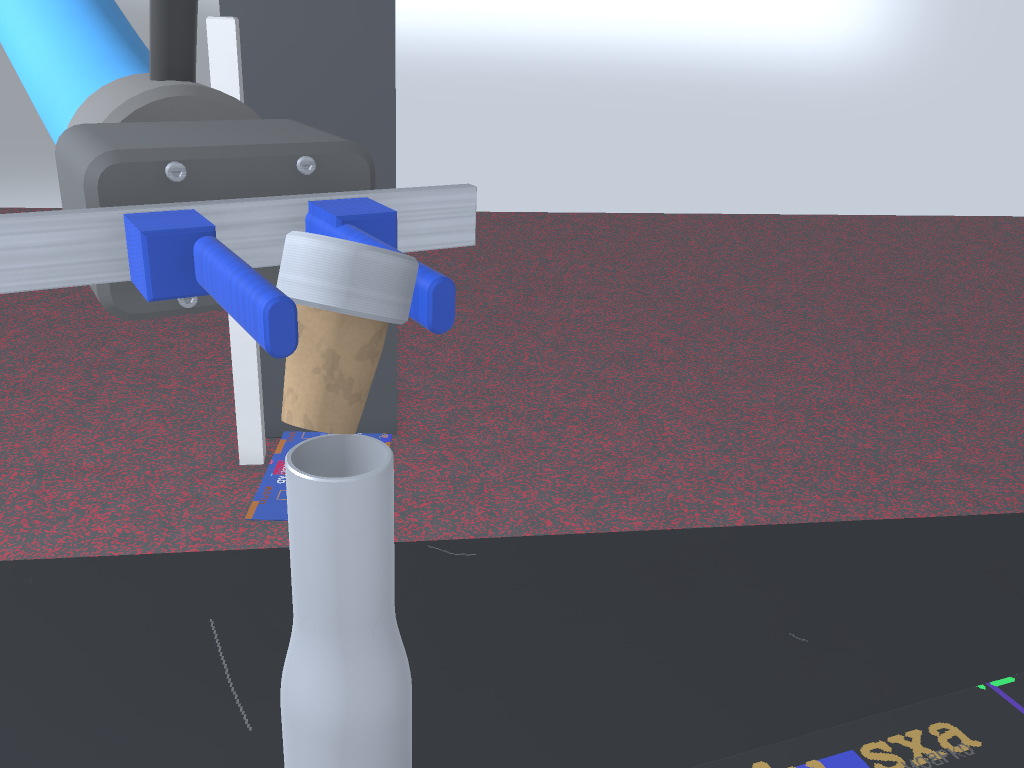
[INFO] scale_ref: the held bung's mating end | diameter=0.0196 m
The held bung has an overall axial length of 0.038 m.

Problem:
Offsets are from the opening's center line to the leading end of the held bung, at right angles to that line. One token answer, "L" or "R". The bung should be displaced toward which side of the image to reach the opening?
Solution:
R
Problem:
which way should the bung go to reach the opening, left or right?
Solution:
right
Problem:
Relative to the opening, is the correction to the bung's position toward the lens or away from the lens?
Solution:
Toward the lens
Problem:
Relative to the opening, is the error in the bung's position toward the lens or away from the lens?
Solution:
Away from the lens
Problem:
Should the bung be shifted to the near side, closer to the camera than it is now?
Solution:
Yes
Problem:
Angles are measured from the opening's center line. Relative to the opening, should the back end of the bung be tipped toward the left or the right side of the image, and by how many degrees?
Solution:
Toward the left side, 13 degrees
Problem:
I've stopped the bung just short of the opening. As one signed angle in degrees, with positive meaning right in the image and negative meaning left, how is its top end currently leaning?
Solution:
13°
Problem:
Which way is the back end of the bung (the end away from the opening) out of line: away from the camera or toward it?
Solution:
Away from the camera
